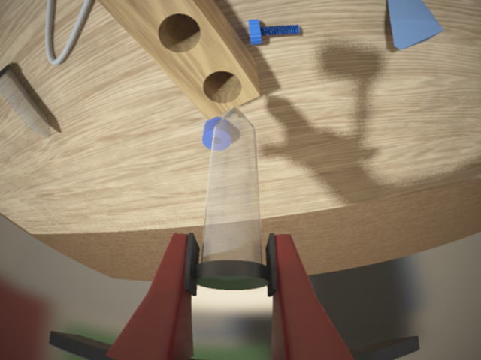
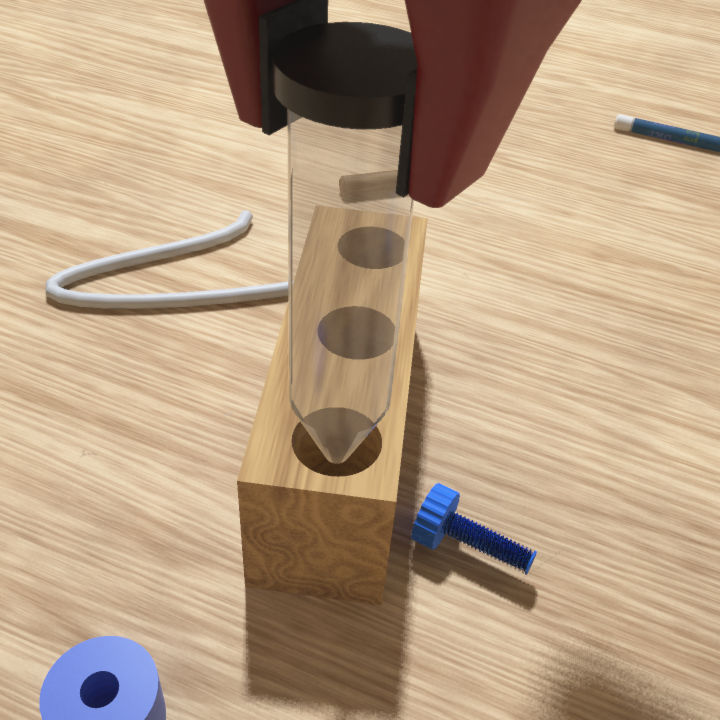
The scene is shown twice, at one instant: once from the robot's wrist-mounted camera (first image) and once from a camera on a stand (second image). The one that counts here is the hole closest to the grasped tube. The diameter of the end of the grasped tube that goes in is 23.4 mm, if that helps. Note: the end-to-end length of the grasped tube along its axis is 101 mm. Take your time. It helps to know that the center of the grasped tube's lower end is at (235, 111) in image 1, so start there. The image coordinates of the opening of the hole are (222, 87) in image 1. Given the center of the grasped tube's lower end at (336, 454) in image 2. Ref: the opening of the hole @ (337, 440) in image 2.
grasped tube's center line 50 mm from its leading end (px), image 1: (233, 174)
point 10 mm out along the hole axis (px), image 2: (338, 415)
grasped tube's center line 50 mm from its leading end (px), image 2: (345, 298)
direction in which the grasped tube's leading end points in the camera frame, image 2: [-0.05, 0.72, 0.69]
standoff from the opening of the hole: 0.011 m
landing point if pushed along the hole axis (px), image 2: (335, 481)
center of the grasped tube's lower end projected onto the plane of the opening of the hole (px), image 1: (235, 101)

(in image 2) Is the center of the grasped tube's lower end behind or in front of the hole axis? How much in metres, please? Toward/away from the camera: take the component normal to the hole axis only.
in front, 0.014 m

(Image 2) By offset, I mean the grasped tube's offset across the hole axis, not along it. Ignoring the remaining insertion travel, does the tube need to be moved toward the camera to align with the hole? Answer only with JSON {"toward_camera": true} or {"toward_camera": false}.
{"toward_camera": false}
